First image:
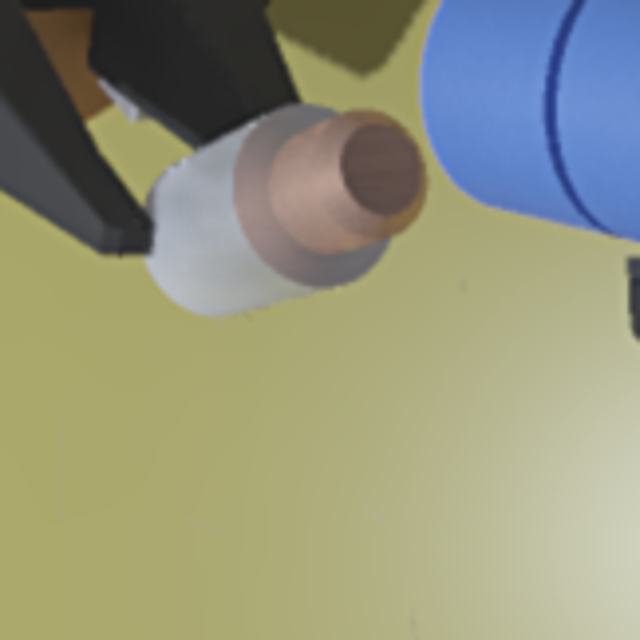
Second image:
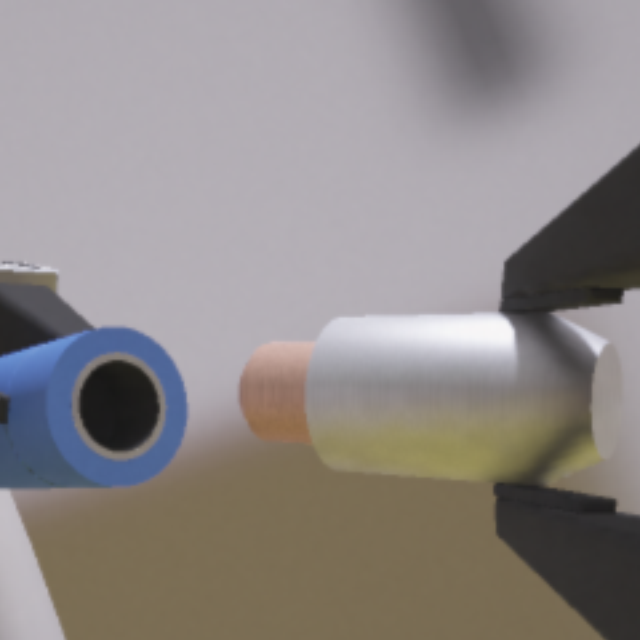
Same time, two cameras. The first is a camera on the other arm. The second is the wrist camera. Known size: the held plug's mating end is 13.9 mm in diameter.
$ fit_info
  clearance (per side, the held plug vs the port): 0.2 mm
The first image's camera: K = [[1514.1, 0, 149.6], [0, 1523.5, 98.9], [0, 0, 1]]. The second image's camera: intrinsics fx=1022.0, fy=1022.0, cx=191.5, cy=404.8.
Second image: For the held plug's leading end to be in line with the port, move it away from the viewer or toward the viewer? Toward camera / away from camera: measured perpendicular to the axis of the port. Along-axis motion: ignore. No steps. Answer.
Toward

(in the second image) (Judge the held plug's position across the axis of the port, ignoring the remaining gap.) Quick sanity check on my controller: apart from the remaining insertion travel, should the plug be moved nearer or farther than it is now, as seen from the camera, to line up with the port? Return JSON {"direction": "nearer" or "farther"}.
{"direction": "nearer"}

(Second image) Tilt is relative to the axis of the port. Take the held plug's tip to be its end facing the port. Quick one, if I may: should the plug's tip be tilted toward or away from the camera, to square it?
Away

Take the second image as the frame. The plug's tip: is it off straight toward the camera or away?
Toward, by 19°.

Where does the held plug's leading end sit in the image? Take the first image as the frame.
(381, 169)

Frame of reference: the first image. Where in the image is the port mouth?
(526, 75)

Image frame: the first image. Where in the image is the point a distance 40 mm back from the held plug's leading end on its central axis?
(219, 233)

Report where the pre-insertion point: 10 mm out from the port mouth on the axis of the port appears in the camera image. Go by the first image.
(453, 66)

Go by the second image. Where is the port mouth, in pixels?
(119, 406)

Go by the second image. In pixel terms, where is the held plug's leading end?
(257, 391)

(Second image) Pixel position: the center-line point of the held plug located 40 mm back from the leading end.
(537, 399)

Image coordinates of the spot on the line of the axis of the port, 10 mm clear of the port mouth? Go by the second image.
(153, 400)

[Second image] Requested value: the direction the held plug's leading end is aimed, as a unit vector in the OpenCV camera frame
[-0.80, -0.03, 0.60]

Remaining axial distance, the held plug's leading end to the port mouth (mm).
19.9 mm

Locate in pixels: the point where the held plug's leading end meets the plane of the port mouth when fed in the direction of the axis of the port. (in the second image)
(182, 402)

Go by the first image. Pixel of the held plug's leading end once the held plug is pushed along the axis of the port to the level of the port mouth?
(516, 200)
